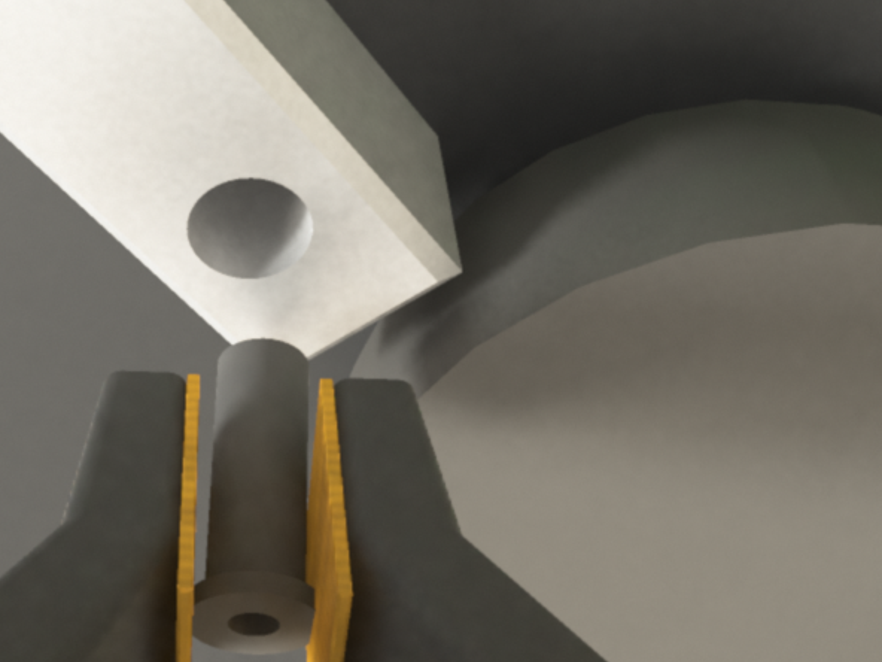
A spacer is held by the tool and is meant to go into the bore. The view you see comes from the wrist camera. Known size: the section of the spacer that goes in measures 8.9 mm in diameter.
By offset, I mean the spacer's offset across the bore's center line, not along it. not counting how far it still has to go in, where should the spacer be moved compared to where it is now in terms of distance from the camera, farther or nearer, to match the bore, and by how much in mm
nearer, 12 mm

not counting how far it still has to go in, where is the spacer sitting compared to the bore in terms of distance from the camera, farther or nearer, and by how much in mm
farther, 12 mm

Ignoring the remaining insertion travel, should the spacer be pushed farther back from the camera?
No.

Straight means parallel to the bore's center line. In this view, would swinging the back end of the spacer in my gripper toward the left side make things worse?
Yes

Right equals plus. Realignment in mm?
-1 mm

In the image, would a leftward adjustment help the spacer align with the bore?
Yes

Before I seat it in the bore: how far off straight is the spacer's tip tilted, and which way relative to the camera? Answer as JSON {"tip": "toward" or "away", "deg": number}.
{"tip": "toward", "deg": 10}
